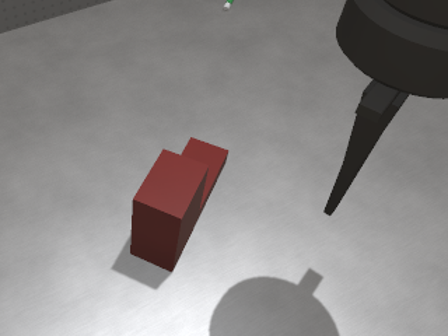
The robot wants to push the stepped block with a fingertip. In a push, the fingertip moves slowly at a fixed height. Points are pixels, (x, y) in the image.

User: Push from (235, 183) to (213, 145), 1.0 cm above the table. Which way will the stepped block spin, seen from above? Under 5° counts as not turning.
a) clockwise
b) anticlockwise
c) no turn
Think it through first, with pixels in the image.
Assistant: In the image, it goes mostly up.
The center of mass is at (174, 202). Projected to the push's height, it's at (172, 216).
The push's line passes right of the center of mass.
Pushing up, right of the center of mass, turns it counterclockwise.
Answer: b
